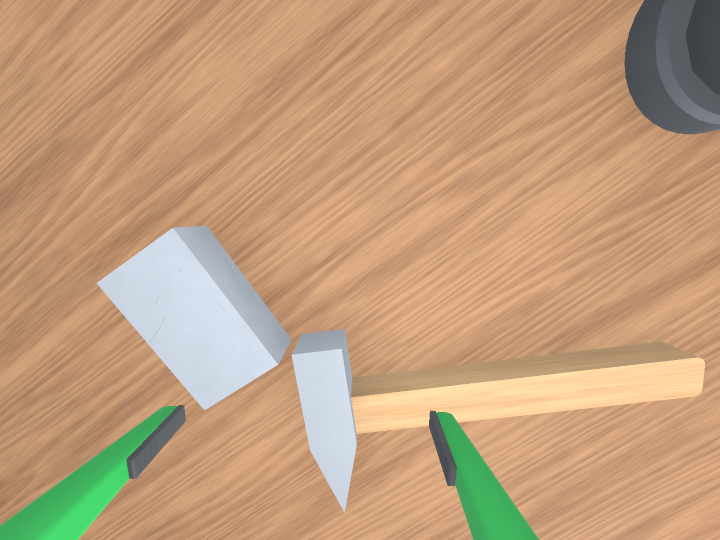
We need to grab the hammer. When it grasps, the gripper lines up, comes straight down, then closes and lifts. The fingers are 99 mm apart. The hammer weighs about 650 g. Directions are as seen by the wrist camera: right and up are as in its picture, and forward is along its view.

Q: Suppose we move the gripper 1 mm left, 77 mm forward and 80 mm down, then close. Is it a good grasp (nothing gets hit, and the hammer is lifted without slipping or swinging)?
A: No.

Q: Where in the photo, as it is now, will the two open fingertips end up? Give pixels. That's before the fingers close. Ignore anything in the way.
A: (254, 472) and (400, 475)

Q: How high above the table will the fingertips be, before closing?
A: 15 mm

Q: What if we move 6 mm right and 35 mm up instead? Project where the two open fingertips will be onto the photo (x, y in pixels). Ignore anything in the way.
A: (201, 326) and (444, 331)

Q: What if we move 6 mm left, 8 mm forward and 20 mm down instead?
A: (183, 449) and (411, 454)

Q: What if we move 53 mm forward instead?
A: (240, 367) and (407, 371)

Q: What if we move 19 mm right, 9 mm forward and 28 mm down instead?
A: (240, 465) and (466, 471)

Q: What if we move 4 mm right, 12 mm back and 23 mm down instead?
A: (176, 492) and (446, 498)

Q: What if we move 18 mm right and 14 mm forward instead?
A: (243, 396) and (460, 401)
